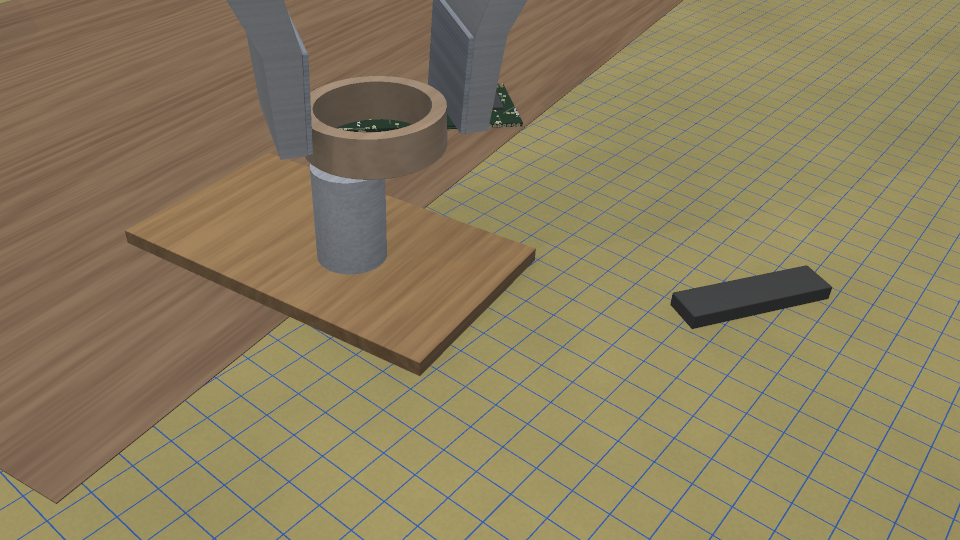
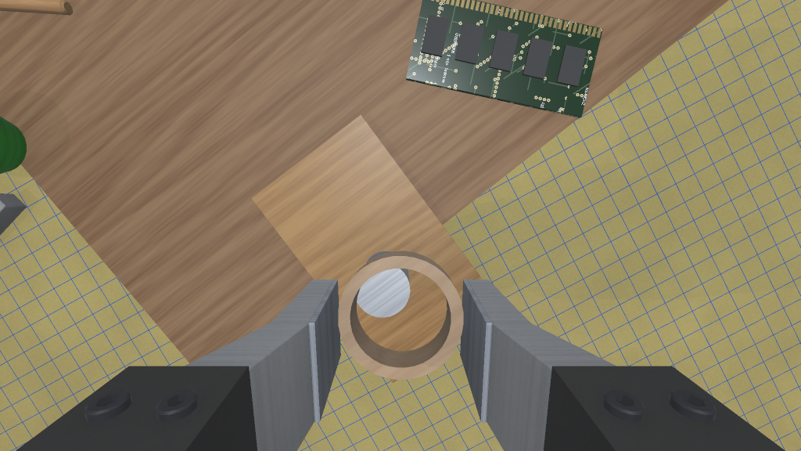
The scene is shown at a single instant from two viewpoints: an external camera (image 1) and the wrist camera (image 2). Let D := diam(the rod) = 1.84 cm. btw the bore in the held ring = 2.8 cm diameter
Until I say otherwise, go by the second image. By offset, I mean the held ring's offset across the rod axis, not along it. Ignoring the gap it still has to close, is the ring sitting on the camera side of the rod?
No

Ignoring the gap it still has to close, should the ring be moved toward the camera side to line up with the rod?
Yes

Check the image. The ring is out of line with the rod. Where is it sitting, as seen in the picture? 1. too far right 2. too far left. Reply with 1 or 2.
1

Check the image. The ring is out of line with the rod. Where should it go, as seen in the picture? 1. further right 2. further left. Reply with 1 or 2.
2

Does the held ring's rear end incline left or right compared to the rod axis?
Left

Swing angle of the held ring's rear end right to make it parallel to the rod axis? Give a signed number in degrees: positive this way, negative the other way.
2.1
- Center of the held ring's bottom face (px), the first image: x=375, y=144
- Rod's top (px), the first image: x=347, y=165
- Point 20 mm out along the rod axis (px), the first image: x=343, y=89
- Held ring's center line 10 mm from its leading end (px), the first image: x=372, y=106
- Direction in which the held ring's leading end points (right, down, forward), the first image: [-0.01, 0.82, 0.58]
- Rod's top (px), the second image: x=382, y=290
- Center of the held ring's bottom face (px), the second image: x=401, y=306
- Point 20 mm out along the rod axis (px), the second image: x=377, y=309
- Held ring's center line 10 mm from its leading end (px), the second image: x=400, y=318
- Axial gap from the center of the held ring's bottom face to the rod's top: 6 mm
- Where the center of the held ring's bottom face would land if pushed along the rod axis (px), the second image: x=401, y=300
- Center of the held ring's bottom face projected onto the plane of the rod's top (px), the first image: x=376, y=167

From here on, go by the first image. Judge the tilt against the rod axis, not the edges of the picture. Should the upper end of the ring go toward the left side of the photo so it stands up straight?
No

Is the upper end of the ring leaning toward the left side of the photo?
Yes
